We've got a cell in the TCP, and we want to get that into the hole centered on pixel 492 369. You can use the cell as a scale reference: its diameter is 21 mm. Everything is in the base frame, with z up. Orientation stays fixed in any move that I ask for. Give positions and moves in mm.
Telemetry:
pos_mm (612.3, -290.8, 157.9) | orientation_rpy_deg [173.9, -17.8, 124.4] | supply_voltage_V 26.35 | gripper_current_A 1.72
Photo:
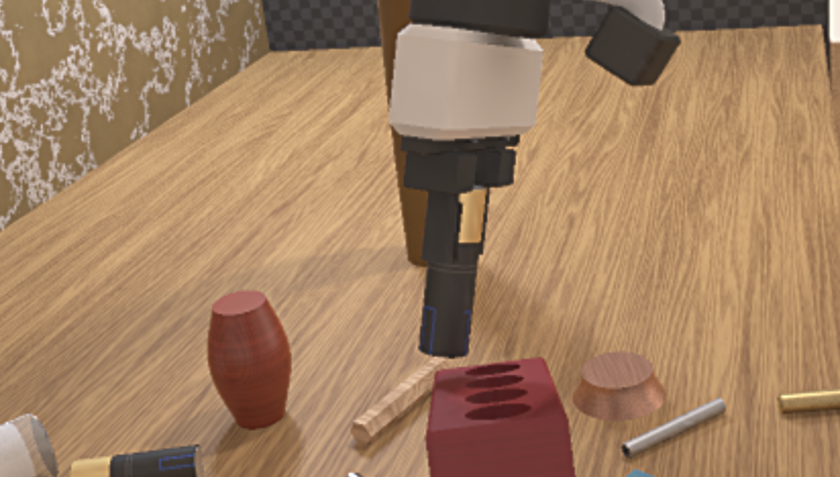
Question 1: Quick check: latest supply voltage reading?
26.35 V
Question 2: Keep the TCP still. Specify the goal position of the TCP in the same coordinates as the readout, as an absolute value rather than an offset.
(612.3, -290.8, 157.9)
